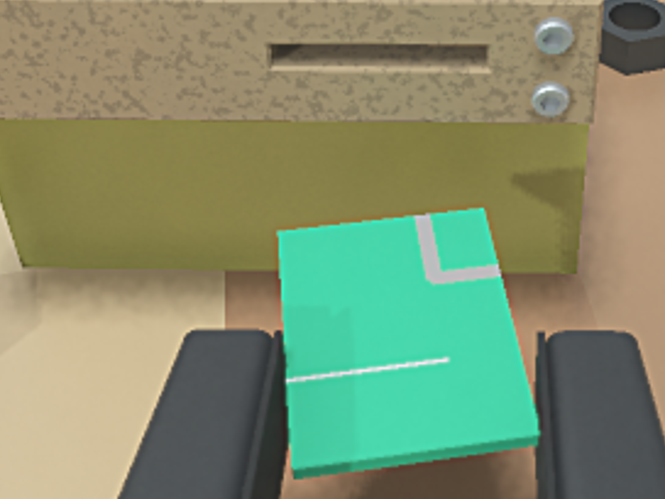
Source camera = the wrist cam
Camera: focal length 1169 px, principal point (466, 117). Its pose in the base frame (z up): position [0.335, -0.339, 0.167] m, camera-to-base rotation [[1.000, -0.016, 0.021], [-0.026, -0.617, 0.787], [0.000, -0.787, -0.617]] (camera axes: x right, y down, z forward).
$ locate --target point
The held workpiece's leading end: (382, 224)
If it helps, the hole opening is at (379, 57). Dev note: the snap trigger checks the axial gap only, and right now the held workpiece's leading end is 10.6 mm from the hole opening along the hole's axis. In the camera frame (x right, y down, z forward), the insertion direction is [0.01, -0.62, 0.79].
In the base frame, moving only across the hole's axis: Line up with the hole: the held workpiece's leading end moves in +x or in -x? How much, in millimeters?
-x, 0.3 mm

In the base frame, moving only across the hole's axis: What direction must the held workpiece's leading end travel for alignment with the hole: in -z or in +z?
+z

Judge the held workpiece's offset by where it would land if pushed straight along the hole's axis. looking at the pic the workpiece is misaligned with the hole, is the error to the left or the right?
to the right

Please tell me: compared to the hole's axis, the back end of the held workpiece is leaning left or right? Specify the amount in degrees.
Right, 10°

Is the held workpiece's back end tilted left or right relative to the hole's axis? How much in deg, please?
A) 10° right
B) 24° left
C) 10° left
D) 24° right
A

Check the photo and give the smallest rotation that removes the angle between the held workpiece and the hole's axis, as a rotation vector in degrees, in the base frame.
[-1, 0, -10]

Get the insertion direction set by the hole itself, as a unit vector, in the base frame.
[0.04, 1.00, 0.00]

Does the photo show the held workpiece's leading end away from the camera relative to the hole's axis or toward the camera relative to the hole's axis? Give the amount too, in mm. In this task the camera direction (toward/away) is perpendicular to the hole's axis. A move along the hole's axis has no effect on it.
Away, 16.1 mm

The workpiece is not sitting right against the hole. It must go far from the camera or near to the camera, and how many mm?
Near to the camera, by 16.1 mm.

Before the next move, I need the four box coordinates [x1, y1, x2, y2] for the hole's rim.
[269, 45, 488, 69]

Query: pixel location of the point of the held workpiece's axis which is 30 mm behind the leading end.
(415, 439)

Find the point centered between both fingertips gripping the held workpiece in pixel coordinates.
(411, 375)

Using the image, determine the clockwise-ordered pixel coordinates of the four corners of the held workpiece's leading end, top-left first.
(277, 230), (483, 206), (483, 219), (279, 243)

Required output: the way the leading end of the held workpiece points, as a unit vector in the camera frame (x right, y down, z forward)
[-0.16, -0.63, 0.76]

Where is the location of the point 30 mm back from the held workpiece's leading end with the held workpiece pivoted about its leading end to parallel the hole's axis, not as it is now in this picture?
(360, 439)

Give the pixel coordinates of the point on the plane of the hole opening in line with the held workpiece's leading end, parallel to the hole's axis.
(388, 165)

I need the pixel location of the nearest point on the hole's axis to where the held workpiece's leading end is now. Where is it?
(372, 114)

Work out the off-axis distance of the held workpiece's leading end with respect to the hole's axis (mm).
16.3 mm
